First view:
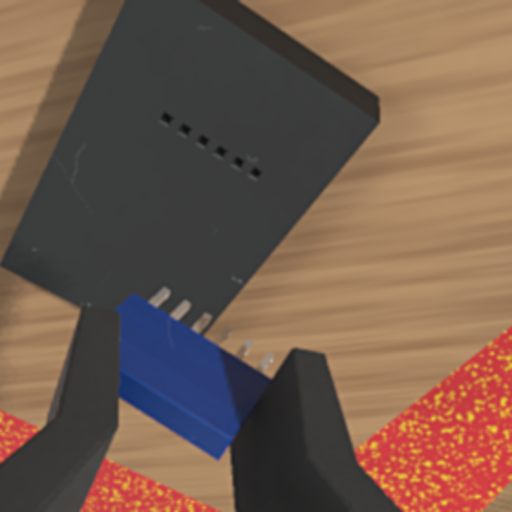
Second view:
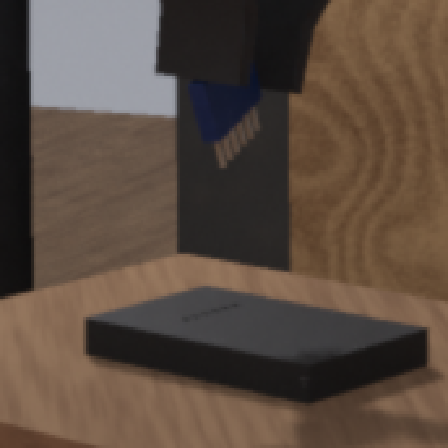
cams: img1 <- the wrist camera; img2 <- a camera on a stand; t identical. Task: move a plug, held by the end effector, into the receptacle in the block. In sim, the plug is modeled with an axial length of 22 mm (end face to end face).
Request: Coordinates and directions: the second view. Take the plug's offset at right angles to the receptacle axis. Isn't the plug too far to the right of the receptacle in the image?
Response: Yes

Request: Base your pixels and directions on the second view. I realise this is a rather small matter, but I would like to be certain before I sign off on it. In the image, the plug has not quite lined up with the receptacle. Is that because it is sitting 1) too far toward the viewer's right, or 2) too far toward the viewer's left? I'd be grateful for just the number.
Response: 1

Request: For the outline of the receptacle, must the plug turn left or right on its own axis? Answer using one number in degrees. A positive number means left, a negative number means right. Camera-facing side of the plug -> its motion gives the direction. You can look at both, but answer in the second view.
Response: +11

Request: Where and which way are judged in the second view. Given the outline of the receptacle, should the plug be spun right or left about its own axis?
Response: Left

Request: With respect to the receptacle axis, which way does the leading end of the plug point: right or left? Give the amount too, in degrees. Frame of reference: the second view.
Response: Right, 14°

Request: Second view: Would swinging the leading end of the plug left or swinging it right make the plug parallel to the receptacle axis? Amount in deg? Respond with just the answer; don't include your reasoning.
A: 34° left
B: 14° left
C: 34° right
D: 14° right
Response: B

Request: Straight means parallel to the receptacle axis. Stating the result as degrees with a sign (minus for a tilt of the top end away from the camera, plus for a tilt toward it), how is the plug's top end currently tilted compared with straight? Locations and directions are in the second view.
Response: +15°

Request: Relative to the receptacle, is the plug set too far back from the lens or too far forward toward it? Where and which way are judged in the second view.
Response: Too far back from the lens, 4.5 mm.
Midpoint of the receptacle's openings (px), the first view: (211, 147)
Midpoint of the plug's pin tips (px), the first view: (217, 323)
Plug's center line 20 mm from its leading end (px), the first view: (155, 395)
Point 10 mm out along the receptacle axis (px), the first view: (204, 179)
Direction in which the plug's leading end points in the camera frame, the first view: [0.42, -0.55, 0.72]
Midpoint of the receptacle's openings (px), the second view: (211, 312)
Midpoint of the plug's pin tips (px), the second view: (240, 148)
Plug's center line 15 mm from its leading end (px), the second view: (224, 89)
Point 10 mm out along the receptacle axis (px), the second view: (210, 269)
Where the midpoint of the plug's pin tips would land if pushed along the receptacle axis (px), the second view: (241, 307)
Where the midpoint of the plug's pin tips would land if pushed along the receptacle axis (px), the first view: (243, 182)

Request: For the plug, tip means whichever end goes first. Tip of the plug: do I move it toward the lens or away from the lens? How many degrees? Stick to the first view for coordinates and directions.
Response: Toward the lens, 9°

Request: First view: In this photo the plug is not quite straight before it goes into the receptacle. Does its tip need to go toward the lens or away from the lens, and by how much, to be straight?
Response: Toward the lens, 9°
